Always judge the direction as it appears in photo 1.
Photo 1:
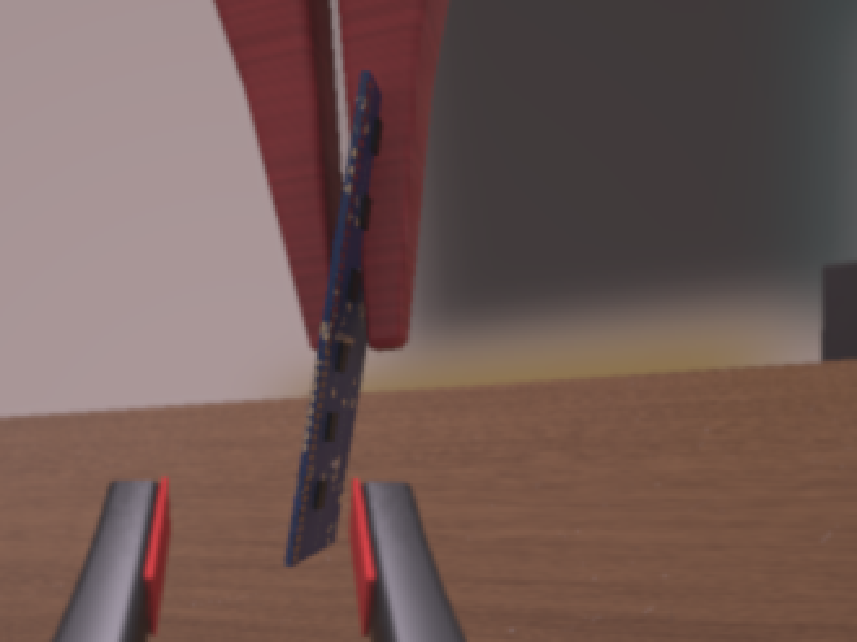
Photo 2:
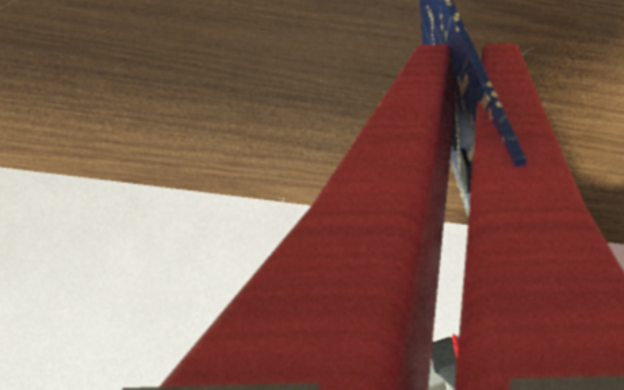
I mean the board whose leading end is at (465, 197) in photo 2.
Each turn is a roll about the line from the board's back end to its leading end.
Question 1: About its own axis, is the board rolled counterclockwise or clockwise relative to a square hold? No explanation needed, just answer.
Clockwise
